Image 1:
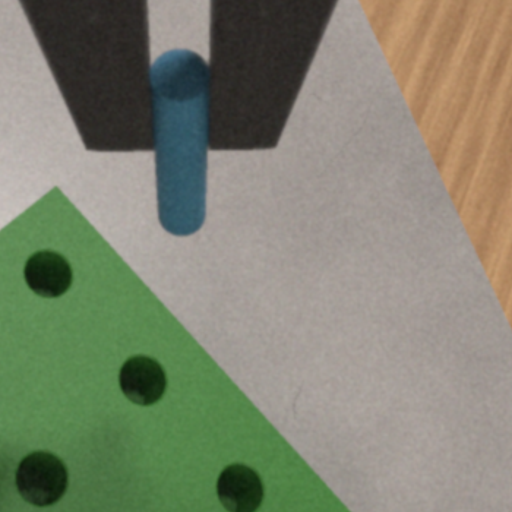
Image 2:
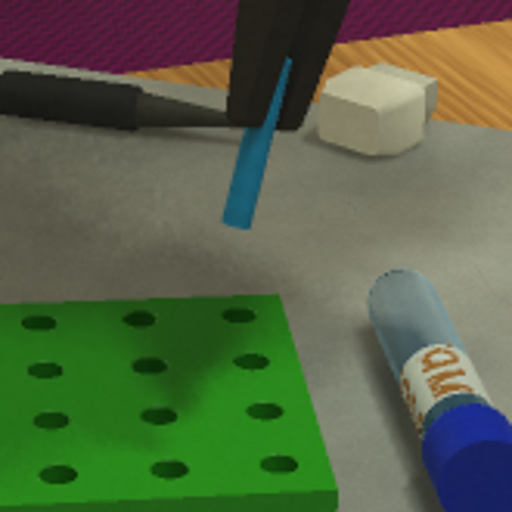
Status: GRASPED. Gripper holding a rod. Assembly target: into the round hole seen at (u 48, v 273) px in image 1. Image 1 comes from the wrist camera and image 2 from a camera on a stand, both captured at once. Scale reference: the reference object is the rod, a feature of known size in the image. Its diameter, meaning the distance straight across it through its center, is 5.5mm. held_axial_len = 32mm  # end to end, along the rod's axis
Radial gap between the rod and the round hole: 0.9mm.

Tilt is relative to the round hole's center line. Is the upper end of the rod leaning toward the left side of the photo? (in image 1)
Yes
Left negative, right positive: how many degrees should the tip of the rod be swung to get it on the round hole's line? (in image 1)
-21°
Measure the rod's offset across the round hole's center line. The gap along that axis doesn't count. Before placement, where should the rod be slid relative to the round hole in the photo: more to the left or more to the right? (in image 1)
It should be slid more to the left.
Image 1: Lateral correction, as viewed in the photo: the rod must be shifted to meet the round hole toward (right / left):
Left
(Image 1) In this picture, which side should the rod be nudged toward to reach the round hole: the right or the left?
It should be nudged toward the left.
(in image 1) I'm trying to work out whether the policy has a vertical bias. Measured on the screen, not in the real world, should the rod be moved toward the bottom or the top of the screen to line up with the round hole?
Top
